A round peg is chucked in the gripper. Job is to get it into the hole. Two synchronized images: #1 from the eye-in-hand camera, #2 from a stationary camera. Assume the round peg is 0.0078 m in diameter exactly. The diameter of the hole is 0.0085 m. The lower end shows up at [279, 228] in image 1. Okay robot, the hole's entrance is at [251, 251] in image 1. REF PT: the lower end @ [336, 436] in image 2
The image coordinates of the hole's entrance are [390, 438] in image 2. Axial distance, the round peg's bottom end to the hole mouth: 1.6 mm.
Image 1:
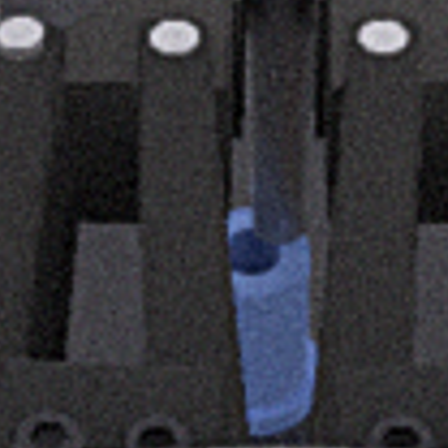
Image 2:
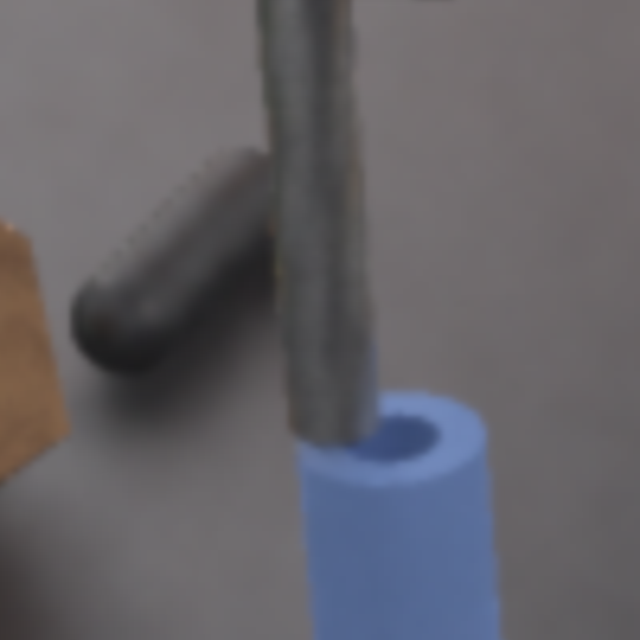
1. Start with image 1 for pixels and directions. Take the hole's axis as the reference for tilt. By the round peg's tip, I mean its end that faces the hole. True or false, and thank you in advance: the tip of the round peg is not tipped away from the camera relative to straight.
False
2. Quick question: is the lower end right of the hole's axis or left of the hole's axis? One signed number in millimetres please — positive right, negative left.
4
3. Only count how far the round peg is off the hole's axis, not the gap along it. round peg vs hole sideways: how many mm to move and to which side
4 mm, left
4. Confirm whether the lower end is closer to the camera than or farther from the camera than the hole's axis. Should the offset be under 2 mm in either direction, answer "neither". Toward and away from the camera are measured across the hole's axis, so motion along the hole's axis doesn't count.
farther
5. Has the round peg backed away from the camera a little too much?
Yes
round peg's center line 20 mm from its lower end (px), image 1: [279, 139]
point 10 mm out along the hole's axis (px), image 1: [250, 207]
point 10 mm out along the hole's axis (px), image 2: [381, 333]
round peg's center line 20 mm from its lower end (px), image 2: [319, 219]
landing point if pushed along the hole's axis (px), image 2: [337, 453]
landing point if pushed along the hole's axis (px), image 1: [279, 235]
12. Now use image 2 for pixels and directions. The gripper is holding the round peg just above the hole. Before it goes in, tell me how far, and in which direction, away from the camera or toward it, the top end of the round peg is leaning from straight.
2 degrees, away from the camera
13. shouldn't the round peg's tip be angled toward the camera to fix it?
no
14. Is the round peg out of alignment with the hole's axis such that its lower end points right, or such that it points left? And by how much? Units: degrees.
1° left
